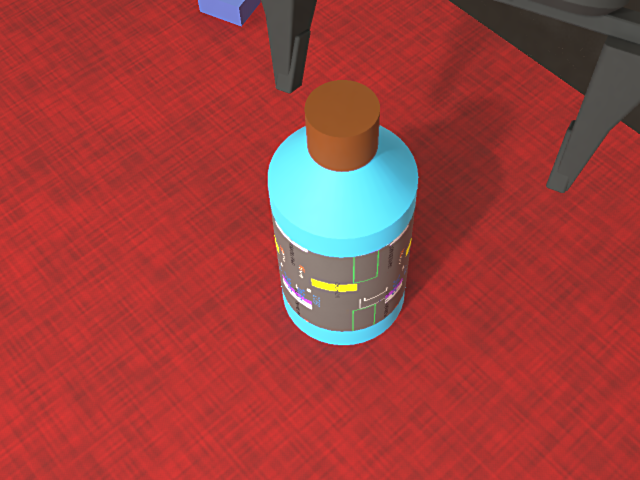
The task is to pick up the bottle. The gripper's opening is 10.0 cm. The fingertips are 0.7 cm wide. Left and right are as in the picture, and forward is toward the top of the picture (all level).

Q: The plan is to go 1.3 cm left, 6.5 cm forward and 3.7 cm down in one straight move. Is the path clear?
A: Yes
